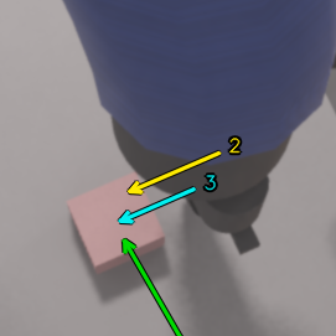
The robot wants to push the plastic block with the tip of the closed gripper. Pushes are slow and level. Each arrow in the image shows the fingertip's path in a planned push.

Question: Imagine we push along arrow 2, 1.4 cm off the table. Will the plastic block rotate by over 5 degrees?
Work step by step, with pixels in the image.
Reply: The push goes from [219, 153] to [130, 191].
In the image, it goes mostly left.
The center of mass is at [116, 223].
The push's line passes above the center of mass.
Pushing left, above the center of mass, turns it counterclockwise.
Answer: Yes.
